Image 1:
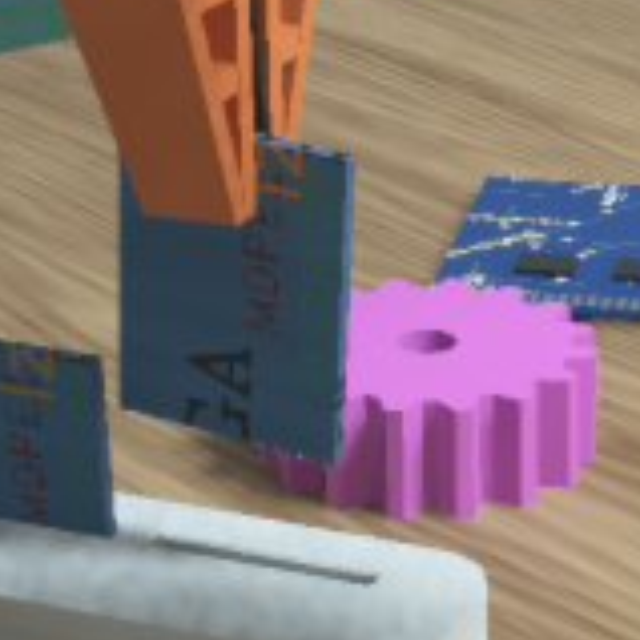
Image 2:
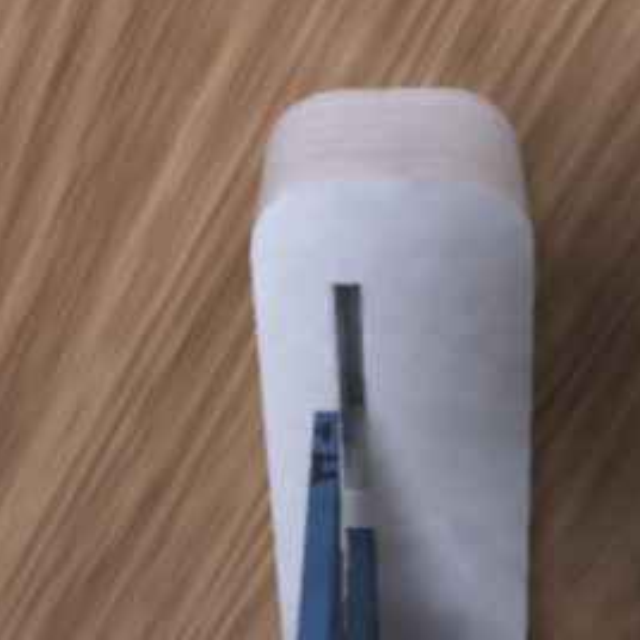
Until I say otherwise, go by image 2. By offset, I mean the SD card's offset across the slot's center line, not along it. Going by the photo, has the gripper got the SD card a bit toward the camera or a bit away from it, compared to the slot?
A bit away from the camera, 4.1 mm.
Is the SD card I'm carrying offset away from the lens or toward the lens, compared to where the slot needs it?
It's offset away from the lens.
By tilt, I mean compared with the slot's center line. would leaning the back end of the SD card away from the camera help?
yes
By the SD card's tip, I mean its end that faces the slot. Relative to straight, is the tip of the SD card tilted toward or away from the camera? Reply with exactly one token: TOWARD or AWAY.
AWAY
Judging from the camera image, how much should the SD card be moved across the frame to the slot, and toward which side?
1.4 mm toward the right
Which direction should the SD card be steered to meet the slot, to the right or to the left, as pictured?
It should be steered to the right.
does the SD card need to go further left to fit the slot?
no
